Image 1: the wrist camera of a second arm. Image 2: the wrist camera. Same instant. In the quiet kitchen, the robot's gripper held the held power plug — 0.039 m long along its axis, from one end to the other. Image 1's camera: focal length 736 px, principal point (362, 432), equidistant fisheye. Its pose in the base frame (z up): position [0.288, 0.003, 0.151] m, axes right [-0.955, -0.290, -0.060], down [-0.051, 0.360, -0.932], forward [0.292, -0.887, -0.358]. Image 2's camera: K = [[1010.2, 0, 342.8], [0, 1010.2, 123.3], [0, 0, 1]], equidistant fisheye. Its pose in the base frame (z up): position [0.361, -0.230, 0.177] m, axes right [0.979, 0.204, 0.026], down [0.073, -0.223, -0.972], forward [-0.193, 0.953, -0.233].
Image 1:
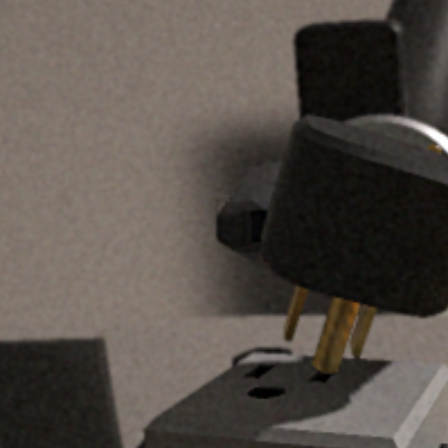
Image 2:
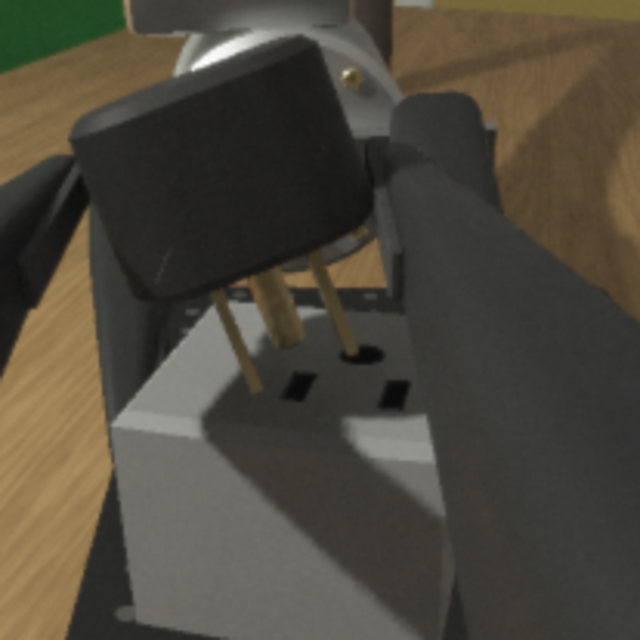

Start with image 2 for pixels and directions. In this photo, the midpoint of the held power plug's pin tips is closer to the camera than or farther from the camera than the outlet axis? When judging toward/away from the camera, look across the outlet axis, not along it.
closer
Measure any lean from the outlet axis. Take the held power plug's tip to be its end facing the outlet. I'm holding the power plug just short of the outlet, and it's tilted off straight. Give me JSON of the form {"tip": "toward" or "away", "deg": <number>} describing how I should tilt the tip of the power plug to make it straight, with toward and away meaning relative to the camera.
{"tip": "away", "deg": 5}
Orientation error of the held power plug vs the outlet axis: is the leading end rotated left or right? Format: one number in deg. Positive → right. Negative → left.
20
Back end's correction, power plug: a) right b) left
a
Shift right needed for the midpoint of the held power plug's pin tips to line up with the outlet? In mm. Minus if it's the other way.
7.4
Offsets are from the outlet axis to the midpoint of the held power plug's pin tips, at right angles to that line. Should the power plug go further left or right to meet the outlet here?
right
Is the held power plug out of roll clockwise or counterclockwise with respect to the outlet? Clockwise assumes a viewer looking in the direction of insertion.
counterclockwise
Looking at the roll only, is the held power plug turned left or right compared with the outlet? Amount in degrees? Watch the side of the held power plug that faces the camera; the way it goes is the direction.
24° right
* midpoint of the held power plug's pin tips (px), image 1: (322, 355)
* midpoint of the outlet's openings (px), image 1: (280, 381)
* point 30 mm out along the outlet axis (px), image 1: (270, 211)
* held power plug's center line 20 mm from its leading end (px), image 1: (356, 250)
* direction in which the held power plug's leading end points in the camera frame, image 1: [-0.31, 0.84, 0.45]
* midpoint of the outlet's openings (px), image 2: (353, 373)
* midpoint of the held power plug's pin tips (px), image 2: (297, 355)
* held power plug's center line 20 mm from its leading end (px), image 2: (241, 216)
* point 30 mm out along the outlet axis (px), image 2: (352, 157)
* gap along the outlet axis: 4.0 mm
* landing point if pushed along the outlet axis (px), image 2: (298, 382)
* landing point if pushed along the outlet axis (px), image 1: (323, 376)
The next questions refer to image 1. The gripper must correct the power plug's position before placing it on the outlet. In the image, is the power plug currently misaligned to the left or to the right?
To the right
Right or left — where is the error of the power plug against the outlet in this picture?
Right
